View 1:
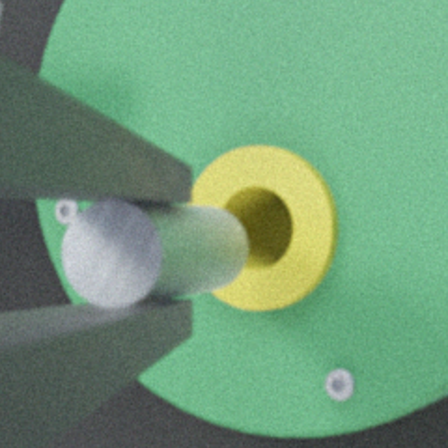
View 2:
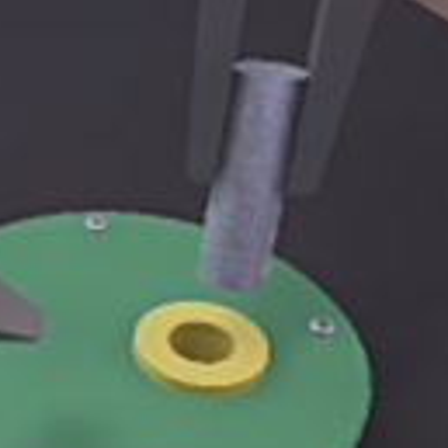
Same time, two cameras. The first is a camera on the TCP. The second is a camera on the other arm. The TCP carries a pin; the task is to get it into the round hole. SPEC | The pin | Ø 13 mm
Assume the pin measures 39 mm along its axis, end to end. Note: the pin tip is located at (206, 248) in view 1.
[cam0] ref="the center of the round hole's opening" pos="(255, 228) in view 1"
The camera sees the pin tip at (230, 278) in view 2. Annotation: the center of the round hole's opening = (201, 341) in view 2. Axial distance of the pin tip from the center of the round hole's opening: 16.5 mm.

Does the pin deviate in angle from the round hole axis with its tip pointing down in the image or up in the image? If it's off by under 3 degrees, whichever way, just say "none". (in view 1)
none
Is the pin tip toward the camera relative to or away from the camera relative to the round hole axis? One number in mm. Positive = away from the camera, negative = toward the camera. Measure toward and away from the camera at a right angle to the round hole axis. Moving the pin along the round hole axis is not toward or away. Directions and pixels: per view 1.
0
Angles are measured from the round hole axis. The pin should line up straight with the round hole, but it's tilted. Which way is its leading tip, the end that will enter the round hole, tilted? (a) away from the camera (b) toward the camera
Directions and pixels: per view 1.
a
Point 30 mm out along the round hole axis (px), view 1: (162, 228)
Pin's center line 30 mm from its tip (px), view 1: (137, 252)
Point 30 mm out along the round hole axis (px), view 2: (226, 215)
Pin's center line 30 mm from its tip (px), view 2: (260, 122)
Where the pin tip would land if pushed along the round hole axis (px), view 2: (216, 344)
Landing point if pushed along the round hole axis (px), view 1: (254, 247)
